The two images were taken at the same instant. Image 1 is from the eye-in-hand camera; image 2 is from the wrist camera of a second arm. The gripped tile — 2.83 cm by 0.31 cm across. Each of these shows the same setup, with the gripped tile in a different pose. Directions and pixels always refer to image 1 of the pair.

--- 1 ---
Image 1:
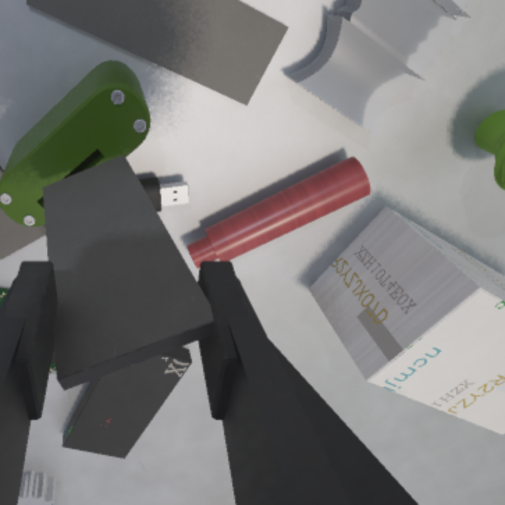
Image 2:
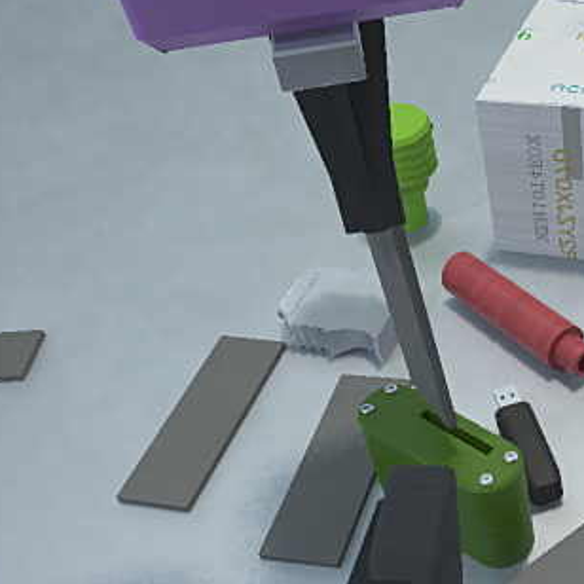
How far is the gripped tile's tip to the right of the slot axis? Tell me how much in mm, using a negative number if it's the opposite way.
4.9
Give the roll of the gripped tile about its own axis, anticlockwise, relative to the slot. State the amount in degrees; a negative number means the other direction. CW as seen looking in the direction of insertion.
-21
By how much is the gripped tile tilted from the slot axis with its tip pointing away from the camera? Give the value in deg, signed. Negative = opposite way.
4

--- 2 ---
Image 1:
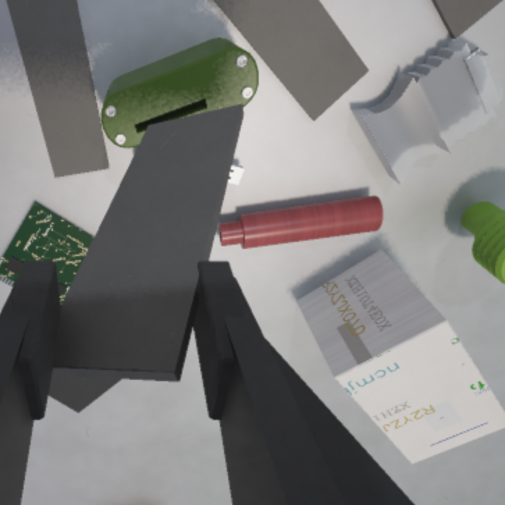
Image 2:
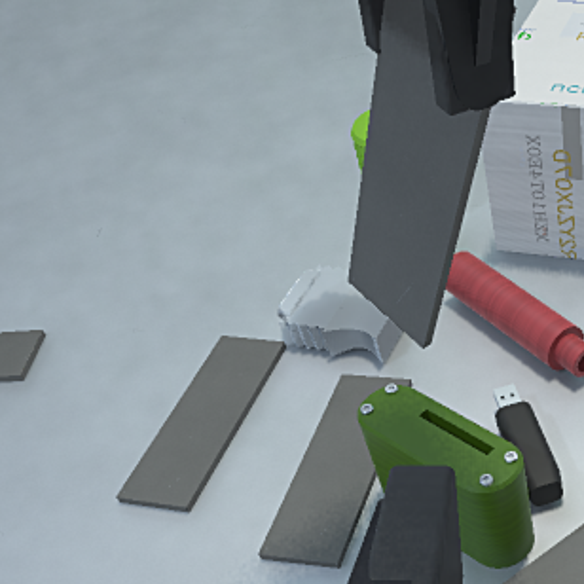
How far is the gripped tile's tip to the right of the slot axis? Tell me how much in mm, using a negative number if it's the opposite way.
3.7
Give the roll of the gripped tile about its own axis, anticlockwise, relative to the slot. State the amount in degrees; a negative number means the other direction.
-1
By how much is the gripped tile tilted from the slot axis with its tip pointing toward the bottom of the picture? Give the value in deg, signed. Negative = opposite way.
-15

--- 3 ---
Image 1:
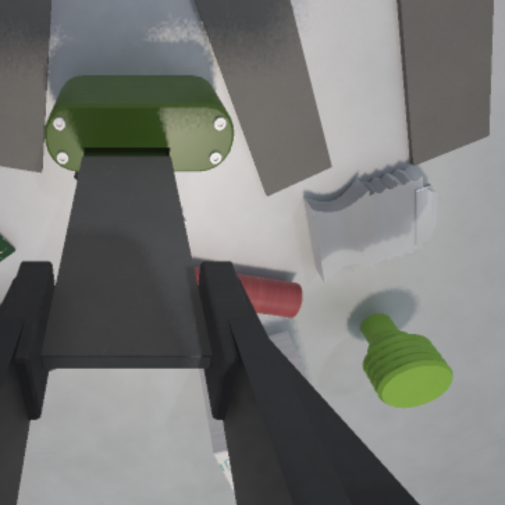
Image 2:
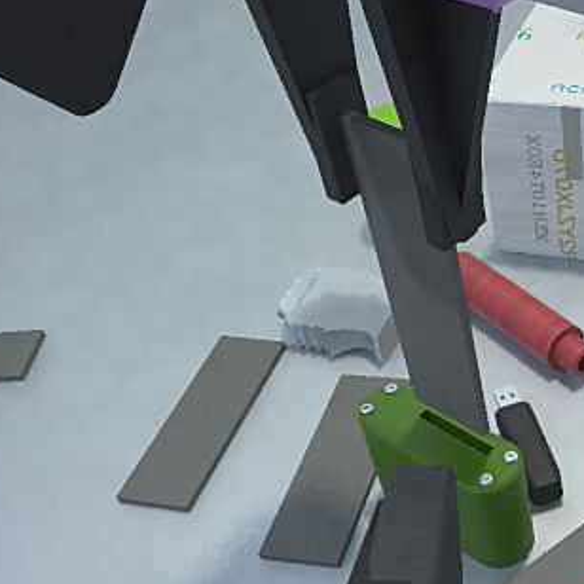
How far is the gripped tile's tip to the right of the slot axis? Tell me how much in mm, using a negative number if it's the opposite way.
0.0
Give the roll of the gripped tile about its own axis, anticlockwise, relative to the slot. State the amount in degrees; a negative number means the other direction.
0
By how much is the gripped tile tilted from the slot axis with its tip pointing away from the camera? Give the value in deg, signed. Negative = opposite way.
0
